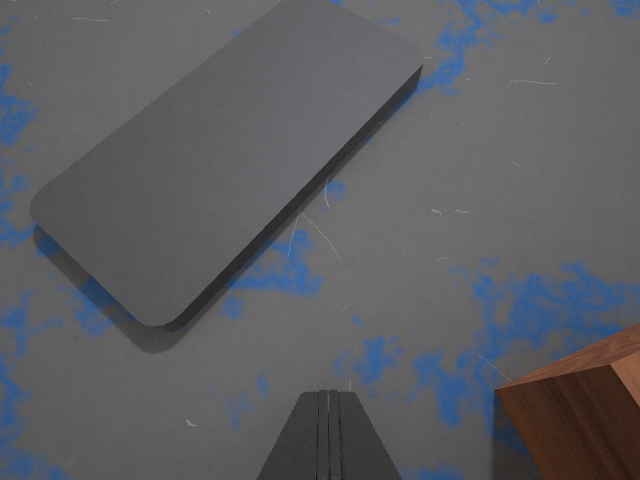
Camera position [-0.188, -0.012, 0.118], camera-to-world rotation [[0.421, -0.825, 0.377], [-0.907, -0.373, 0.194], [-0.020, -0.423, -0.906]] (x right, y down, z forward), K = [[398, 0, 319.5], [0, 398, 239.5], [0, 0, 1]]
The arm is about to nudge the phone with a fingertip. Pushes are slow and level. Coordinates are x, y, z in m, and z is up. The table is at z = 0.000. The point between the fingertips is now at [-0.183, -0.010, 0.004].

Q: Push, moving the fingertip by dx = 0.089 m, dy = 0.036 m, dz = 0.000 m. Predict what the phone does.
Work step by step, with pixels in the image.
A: The push goes from [328, 403] to [338, 119].
In the image, it goes mostly up.
The center of mass is at [246, 130].
The push's line passes right of the center of mass.
Pushing up, right of the center of mass, turns it counterclockwise.
Answer: It slides, and turns counterclockwise by about 15° (seen from above).

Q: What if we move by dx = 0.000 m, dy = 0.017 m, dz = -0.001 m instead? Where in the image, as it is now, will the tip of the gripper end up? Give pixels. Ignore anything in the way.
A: [272, 375]

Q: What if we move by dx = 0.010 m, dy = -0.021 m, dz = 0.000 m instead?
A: [416, 403]
